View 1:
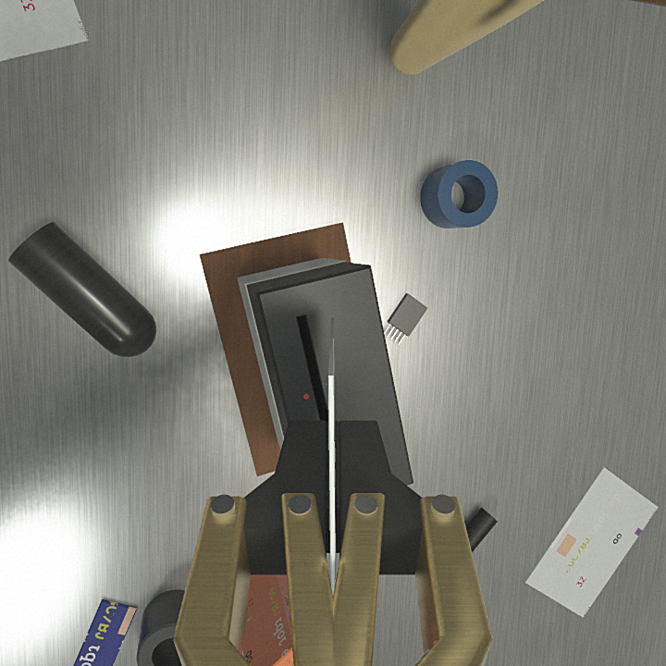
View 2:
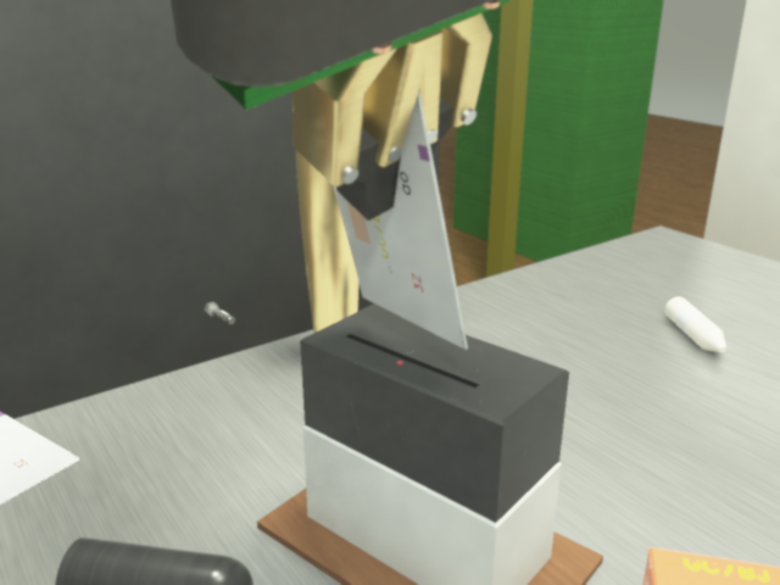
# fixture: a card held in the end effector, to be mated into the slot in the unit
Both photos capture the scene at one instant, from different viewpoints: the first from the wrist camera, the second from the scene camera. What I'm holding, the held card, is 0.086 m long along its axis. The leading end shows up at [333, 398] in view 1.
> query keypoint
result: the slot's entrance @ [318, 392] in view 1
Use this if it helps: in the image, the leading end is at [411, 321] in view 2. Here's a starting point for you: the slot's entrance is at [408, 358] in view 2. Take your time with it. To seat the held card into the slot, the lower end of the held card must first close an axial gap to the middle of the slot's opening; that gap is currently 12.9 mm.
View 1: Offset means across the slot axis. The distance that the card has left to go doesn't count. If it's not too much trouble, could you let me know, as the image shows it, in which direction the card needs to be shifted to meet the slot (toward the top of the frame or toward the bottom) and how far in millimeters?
Toward the bottom of the frame, 1.4 mm

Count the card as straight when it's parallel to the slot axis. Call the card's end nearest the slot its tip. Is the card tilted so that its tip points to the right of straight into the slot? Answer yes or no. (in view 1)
yes

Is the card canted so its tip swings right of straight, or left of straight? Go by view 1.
Right

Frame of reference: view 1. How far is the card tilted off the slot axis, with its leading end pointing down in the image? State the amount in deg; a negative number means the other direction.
1

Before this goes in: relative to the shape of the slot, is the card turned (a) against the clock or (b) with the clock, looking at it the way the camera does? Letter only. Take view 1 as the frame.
b

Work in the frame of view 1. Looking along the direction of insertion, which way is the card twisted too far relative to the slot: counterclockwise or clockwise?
clockwise
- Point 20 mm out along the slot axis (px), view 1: [332, 408]
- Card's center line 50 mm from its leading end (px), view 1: [332, 452]
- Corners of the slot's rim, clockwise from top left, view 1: [297, 317], [305, 315], [339, 462], [331, 465]
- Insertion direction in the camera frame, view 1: [-0.24, -0.16, 0.96]
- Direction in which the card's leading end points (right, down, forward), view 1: [0.00, -0.14, 0.99]
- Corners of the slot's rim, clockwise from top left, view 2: [345, 336], [351, 333], [480, 383], [474, 387]
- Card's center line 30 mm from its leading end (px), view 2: [393, 244]
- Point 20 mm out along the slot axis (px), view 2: [409, 305]
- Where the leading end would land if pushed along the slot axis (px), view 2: [410, 355]
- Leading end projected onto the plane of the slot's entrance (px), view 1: [324, 388]

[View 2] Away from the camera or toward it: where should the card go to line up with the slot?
Toward it

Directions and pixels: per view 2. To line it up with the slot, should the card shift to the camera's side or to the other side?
the camera's side
